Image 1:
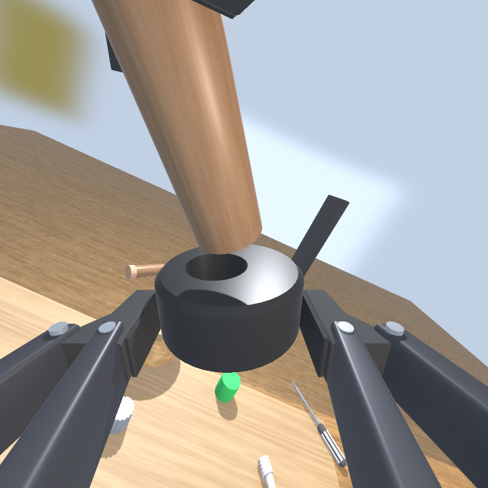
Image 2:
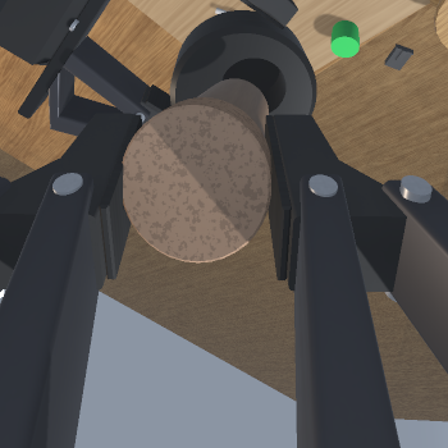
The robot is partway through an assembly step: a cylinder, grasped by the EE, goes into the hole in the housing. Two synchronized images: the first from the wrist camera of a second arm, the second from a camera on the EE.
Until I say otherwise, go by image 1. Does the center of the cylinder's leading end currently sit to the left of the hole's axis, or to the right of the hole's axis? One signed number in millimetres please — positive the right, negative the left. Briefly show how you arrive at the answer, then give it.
Tip at (229, 231), hole at (216, 265)
Gap along the axis ≈ 16.3 mm
Pushed straight in, it lands at (229, 271)
Its miss has a component of 13.1 px to the right
Scale that way ≈ 2.46 px/mm
Offset = 13.1 / 2.46 = 5.3 mm
Final answer: 5.3

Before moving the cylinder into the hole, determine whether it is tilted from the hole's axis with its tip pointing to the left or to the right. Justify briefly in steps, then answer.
Tip at (229, 231)
50 mm back along its center line: (176, 60)
If it were straight, that would be at (226, 69)
The difference has a component of 46.2 px to the left
At about 3.83 px/mm, that's 46.2 / 3.83 = 12.1 mm
Its tail end leans asin(12.1 / 50) = 14° that way, so its tip points to the right
Final answer: right

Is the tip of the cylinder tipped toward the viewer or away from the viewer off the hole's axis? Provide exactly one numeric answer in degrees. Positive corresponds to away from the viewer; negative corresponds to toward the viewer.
17

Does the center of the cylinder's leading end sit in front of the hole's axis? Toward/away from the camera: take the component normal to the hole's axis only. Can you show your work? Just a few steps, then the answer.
Image 1: tip at (229, 231), hole at (216, 265)
Image 2: tip at (234, 112), hole at (253, 88)
Let g be the gap along the axis, d the offset away from image 1's camera, and s the offset to the right in image 1
s ≈ 5.3 mm
In image 1 it looks 12.0 mm out along the axis: 0.9 g + 0.43 d - 0.01 s = 12.0
In image 2 it looks -8.0 mm across the axis (right is positive): 0.77 d - 0.63 s = -8.0
Solving: g = 16.3 mm, d = -6.1 mm
Final answer: yes

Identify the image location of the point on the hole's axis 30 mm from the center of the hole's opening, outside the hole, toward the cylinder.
(213, 192)

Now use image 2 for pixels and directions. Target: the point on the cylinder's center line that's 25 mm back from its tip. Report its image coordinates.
(226, 127)

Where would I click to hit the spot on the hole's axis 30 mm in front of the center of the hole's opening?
(259, 130)

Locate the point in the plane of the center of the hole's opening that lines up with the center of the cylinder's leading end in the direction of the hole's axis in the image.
(233, 91)

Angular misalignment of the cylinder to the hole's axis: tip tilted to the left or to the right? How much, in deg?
right, 5 degrees

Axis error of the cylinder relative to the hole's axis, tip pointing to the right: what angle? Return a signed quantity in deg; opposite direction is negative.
5
